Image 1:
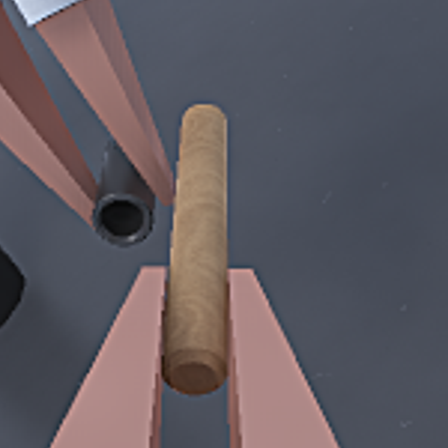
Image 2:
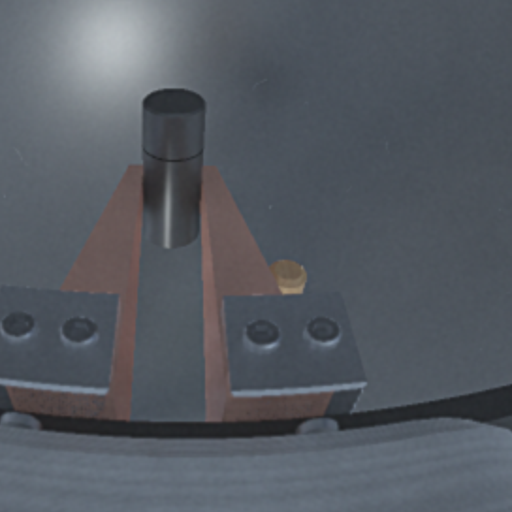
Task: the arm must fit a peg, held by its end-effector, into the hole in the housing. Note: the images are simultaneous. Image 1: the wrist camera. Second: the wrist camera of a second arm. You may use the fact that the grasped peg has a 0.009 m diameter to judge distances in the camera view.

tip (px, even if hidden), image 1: (204, 120)
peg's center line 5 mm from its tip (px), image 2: (284, 284)
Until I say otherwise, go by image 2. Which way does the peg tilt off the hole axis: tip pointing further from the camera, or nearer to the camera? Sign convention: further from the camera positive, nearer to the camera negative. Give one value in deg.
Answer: -2.1
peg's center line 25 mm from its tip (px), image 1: (201, 187)
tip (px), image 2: (288, 269)
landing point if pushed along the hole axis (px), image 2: (288, 268)
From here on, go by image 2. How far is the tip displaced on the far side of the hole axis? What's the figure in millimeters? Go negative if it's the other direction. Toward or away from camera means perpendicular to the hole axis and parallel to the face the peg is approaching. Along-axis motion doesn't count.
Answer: -9.6
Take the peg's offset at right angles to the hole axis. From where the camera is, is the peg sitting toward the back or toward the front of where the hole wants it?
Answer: front
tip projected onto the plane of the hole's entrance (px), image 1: (204, 120)
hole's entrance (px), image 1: (122, 221)
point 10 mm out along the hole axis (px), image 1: (118, 246)
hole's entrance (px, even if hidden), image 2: (171, 231)
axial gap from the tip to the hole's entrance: 0.3 mm
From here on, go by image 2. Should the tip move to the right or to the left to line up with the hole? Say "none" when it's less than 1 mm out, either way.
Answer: left
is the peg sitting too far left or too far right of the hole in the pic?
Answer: too far right
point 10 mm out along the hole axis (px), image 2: (170, 261)
